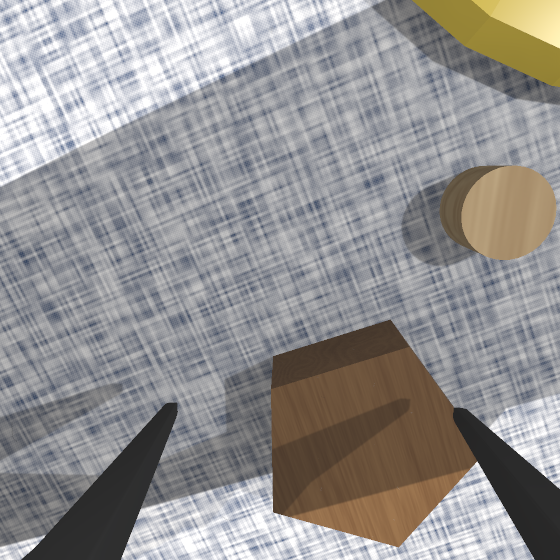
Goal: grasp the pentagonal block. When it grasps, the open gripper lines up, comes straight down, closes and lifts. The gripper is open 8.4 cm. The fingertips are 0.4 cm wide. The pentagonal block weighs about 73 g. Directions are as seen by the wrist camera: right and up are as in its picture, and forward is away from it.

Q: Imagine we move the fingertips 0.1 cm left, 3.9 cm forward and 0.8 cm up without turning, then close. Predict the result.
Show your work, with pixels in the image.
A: Open fingertips: [197, 360] and [415, 364]
Their height above the table: 0.8 cm
Way in: a finger hits the pentagonal block at [431, 393].
Answer: A finger hits the pentagonal block on the way in.
